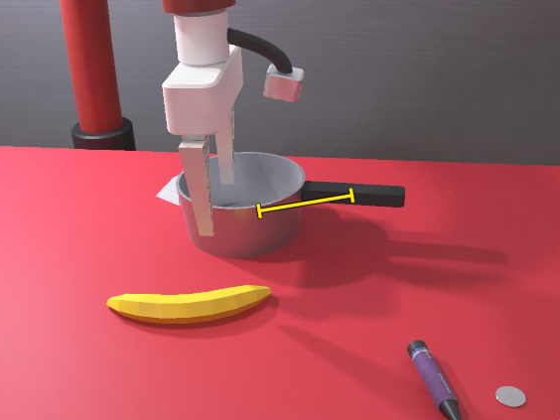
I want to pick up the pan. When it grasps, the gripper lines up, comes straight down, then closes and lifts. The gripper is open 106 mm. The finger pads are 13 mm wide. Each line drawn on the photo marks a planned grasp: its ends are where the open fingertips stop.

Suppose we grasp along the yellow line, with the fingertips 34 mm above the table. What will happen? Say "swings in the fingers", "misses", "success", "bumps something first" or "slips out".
swings in the fingers
